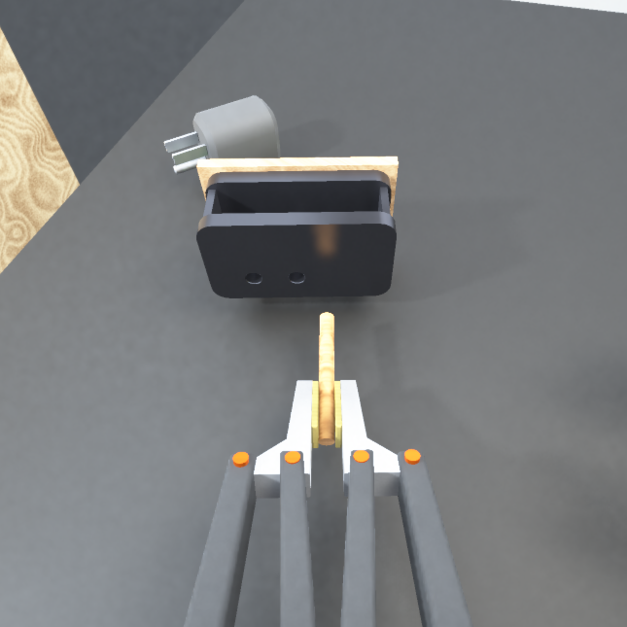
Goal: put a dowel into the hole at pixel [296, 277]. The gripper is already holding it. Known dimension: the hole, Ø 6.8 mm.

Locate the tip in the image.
(326, 316)
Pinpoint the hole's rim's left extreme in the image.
(288, 277)
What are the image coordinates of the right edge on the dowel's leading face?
(333, 317)
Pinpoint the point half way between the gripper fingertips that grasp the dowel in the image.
(326, 391)
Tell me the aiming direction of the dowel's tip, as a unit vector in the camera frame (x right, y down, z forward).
[-0.01, -0.76, 0.65]
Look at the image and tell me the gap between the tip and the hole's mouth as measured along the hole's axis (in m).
0.0168 m
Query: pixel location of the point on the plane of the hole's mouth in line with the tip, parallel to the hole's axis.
(326, 284)
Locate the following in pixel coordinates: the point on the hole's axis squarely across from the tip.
(295, 310)
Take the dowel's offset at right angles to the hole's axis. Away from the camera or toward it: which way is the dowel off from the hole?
away
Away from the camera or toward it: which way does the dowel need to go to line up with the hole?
toward
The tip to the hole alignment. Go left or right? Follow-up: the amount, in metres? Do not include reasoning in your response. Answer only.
Left, 0.0127 m
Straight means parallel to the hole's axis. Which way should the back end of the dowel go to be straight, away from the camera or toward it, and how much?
Away from the camera, 2 degrees.
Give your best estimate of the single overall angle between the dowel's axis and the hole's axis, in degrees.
2°
